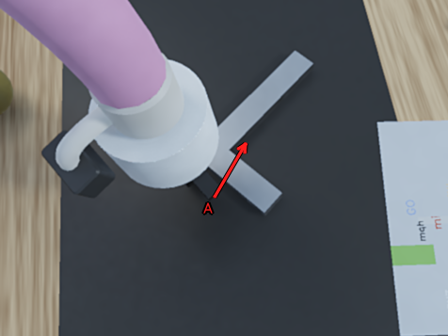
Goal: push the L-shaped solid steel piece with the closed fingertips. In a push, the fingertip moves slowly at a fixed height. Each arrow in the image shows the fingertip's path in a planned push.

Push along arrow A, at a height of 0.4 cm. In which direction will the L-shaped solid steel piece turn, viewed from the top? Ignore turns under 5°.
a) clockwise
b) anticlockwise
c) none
c
